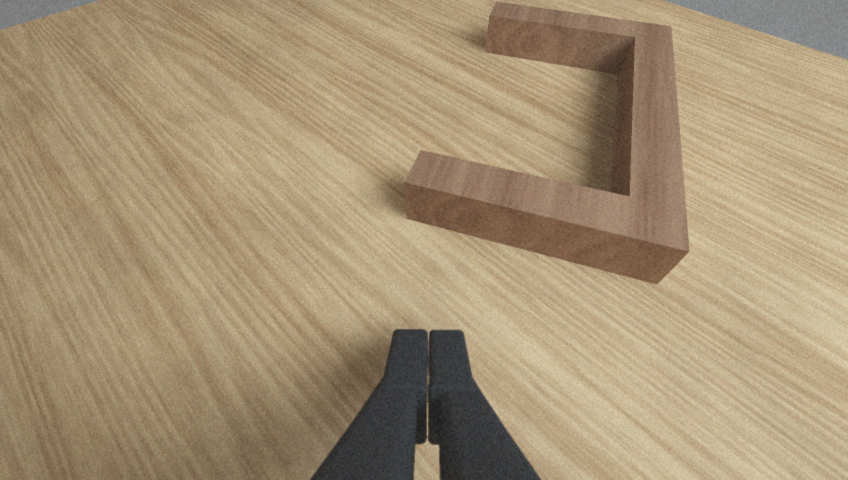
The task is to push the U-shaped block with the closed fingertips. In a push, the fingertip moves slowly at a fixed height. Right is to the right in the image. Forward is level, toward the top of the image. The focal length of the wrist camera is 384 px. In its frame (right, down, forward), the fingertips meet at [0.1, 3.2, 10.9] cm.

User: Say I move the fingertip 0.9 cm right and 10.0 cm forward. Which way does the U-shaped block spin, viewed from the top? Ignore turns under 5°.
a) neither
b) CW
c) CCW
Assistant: b

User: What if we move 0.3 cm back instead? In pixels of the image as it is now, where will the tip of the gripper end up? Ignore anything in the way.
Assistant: [428, 364]

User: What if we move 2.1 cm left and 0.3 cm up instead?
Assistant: [351, 347]
